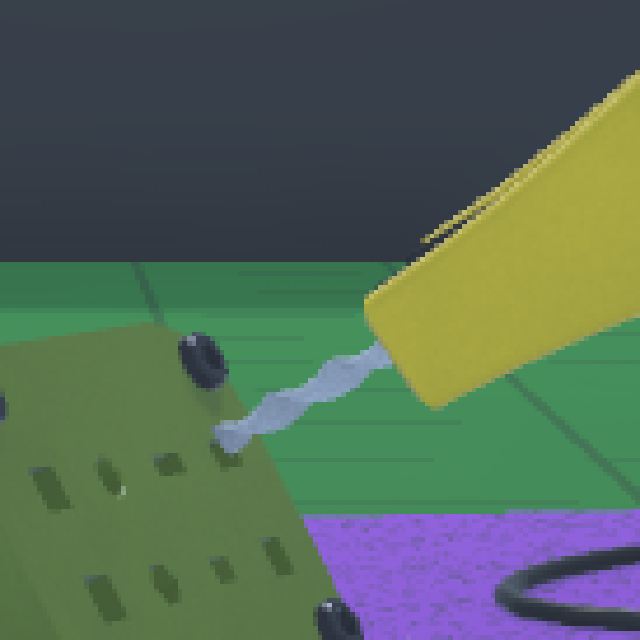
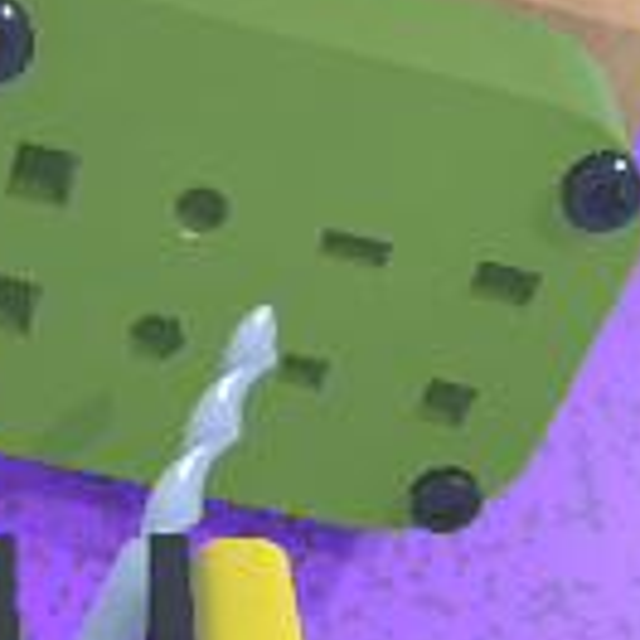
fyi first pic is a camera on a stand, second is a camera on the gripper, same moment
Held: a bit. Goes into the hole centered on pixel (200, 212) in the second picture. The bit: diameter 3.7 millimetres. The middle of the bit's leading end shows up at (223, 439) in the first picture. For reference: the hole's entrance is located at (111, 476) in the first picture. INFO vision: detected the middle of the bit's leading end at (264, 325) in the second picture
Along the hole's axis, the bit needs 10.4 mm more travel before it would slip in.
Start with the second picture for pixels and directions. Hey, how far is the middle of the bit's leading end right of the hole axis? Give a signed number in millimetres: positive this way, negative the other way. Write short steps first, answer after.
Leading end at (264, 325), hole at (200, 212)
Gap along the axis ≈ 10.4 mm
Pushed straight in, it lands at (256, 247)
Its miss has a component of 52.1 px right
Scale that way ≈ 13.12 px/mm
Offset = 52.1 / 13.12 = 4.0 mm
Answer: 4.0
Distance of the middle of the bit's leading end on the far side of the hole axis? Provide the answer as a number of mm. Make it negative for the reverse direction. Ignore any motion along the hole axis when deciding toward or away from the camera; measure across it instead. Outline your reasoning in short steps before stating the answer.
The second picture: leading end at (264, 325), hole at (200, 212)
The first picture: leading end at (223, 439), hole at (111, 476)
Let g be the gap along the axis, d the offset away from the second picture's camera, and s the offset to the right in the second picture
s ≈ 4.0 mm
In the second picture it looks 8.5 mm out along the axis: 0.53 g + 0.85 d - 0.02 s = 8.5
In the first picture it looks 11.4 mm out along the axis: 0.89 g + 0.11 d + 0.45 s = 11.4
Solving: g = 10.3 mm, d = 3.6 mm
Answer: 3.6
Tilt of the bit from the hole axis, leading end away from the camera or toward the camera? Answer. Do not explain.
away
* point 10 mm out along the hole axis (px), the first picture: (188, 429)
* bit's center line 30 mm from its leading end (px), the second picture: (138, 581)
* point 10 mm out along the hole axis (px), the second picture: (206, 287)
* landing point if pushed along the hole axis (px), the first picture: (143, 487)
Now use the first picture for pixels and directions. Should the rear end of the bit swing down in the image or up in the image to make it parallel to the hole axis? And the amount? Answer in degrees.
up, 1 degree
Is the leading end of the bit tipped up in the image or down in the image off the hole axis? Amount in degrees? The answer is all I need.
up, 1 degree
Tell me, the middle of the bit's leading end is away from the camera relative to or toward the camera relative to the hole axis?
away
